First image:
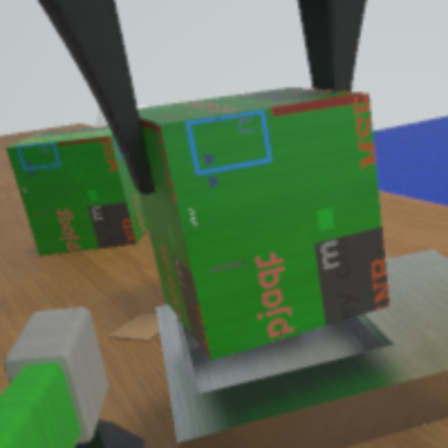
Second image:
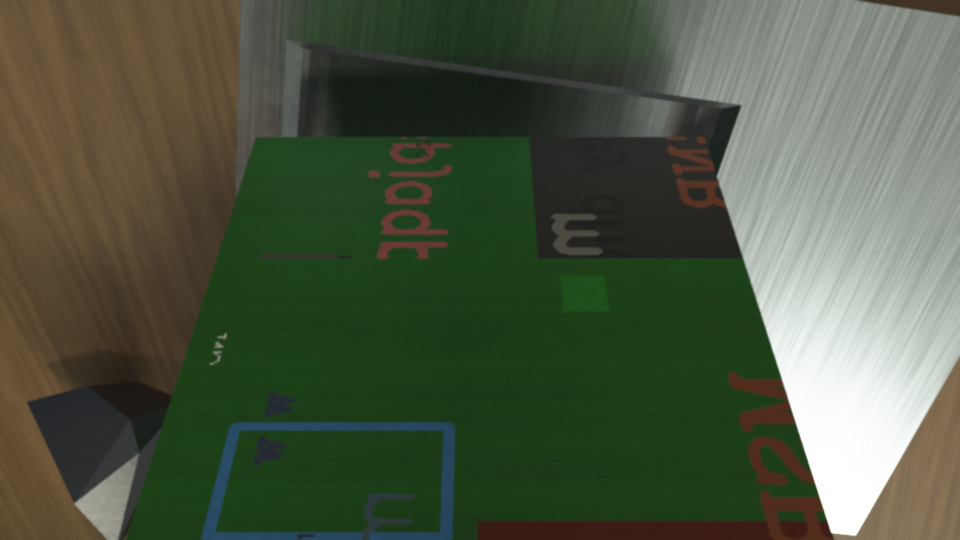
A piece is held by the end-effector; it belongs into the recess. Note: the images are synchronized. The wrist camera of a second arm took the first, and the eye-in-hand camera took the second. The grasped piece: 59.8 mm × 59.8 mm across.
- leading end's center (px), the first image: [271, 304]
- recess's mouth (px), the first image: [276, 330]
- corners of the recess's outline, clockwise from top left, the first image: [181, 319], [333, 286], [386, 343], [198, 390]
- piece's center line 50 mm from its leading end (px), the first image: [246, 157]
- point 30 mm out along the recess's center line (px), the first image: [262, 249]
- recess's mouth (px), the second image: [482, 255]
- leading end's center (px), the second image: [479, 308]
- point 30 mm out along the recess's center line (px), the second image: [482, 388]
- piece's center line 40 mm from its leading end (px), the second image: [479, 519]
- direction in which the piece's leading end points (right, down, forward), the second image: [0.00, -0.61, 0.79]
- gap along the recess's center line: 11 mm
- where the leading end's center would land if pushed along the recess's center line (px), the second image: [479, 264]
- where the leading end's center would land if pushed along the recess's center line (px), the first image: [276, 332]
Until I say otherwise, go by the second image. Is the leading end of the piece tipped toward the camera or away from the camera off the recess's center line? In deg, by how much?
0 degrees
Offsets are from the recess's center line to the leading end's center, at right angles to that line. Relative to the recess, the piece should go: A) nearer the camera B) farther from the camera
A
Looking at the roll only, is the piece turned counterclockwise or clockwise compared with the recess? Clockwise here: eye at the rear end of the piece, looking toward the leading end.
counterclockwise
